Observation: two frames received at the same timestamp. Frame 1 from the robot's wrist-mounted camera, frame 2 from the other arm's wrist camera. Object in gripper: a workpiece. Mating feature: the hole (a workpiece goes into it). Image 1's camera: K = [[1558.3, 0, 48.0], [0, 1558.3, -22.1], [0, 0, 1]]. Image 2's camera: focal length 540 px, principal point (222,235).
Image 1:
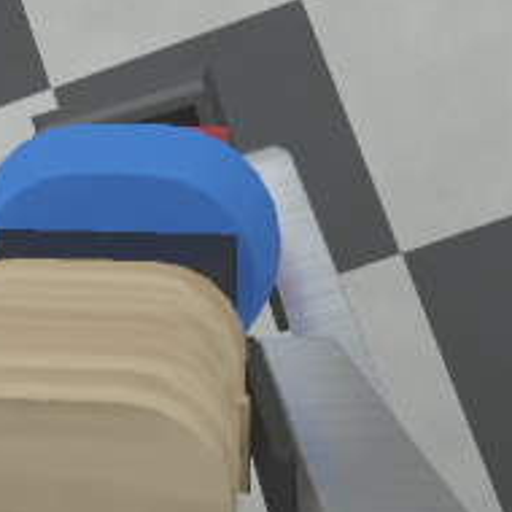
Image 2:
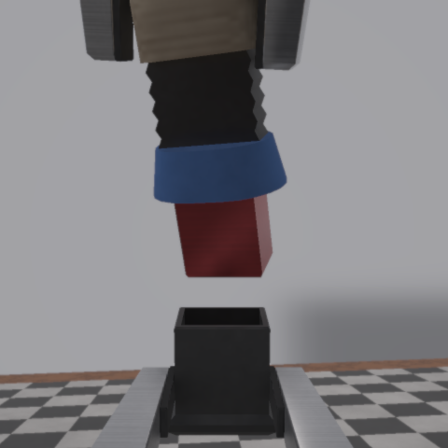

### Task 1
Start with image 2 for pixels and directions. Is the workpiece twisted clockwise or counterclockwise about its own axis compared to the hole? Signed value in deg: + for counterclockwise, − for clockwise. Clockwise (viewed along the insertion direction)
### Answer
-16
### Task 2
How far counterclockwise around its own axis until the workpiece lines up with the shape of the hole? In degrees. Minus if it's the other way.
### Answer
16
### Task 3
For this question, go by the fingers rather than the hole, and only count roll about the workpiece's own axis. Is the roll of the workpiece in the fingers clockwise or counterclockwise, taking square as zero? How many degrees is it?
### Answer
0°
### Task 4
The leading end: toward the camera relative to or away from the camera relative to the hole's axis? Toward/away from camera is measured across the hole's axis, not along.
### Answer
away
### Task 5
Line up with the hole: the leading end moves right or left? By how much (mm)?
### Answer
left, 1.9 mm
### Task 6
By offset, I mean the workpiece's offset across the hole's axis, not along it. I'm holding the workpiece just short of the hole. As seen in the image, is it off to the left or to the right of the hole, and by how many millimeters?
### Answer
To the right, 1.9 mm
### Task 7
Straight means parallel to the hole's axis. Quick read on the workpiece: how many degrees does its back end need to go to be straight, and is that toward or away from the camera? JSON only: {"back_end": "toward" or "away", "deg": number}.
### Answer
{"back_end": "away", "deg": 10}
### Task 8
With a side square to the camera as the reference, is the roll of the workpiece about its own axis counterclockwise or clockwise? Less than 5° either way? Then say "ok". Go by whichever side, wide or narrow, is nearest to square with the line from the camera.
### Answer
clockwise
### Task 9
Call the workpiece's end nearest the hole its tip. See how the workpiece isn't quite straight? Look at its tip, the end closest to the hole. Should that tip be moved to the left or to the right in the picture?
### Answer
Left
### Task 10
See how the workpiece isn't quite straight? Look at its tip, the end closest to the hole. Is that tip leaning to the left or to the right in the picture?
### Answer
Right
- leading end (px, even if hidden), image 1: (146,178)
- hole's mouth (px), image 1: (135,178)
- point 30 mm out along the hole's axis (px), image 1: (123,216)
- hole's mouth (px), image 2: (222,316)
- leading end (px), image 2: (230,266)
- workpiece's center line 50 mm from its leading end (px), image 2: (197,21)
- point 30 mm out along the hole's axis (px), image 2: (222,178)
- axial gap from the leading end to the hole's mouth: 10.9 mm
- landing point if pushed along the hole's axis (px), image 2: (230,315)
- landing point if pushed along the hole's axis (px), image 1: (149,166)
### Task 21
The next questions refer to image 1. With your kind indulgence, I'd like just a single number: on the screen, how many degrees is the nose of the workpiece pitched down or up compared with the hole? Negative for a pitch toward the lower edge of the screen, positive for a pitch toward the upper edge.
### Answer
+12°
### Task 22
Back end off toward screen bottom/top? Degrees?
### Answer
Toward screen bottom, 12°
